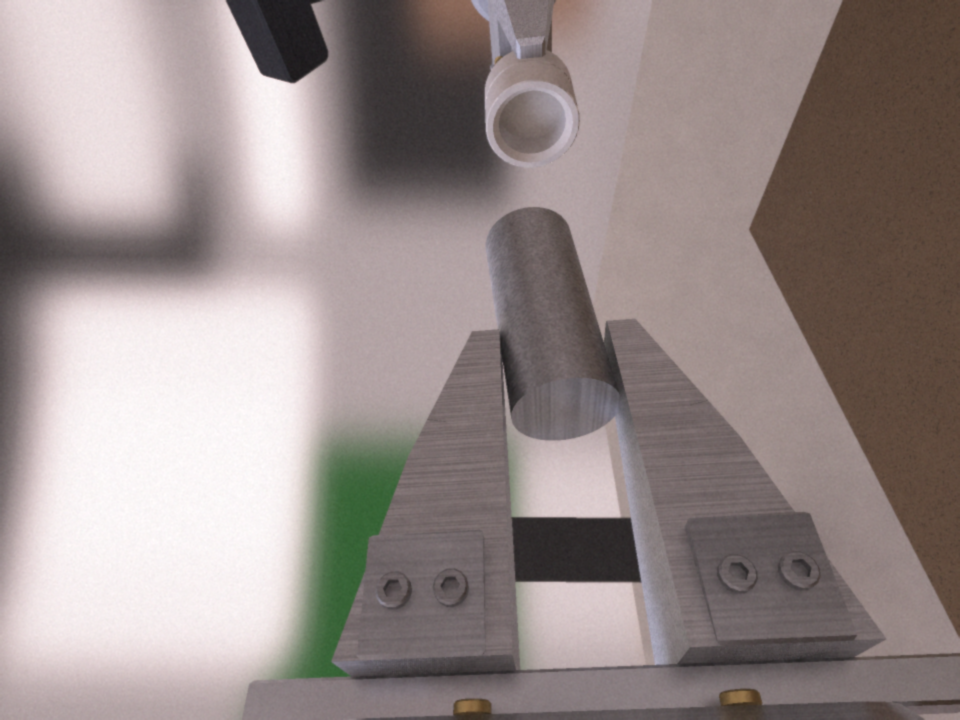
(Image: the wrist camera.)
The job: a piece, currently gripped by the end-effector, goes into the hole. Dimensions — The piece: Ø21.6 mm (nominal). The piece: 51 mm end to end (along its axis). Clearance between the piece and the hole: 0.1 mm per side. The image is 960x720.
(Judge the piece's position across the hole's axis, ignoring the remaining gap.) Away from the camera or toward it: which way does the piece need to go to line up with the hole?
away
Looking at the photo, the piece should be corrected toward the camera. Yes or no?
No
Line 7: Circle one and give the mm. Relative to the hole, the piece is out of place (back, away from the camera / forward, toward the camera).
Forward, toward the camera, 4.9 mm
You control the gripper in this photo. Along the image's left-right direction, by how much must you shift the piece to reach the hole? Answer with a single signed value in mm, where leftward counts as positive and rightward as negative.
-5.0 mm
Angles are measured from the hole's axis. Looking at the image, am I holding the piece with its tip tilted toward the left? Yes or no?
Yes
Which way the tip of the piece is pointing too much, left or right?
It points too much to the left.
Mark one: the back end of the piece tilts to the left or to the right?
right
